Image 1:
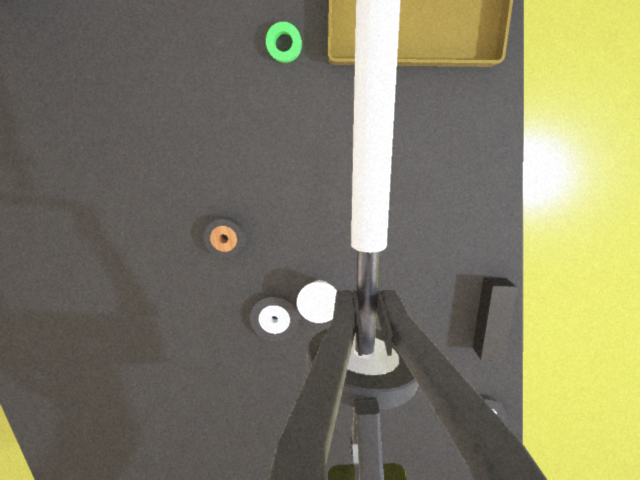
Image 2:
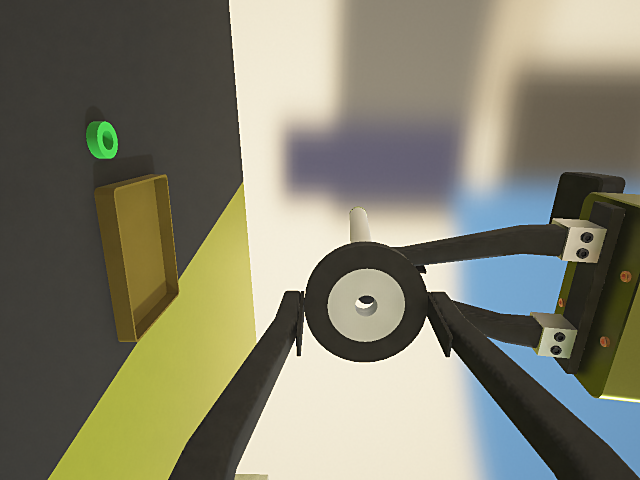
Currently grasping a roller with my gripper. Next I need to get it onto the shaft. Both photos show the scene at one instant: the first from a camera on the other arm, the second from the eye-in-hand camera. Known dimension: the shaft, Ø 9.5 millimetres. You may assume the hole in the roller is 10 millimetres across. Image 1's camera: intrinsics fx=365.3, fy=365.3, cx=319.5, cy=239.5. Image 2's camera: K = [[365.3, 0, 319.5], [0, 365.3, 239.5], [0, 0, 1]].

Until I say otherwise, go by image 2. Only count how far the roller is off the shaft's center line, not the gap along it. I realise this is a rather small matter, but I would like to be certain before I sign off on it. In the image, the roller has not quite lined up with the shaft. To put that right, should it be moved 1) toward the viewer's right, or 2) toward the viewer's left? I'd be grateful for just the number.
1
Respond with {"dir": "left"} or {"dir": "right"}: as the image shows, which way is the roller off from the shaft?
{"dir": "left"}
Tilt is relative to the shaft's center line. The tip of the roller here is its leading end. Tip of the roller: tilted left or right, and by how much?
Left by 5.2°
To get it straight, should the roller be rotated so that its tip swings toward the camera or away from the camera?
Toward the camera
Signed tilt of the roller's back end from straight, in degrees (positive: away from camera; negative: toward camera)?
-5.8°
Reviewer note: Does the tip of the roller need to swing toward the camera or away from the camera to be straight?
The tip needs to swing 5.8° toward the camera.
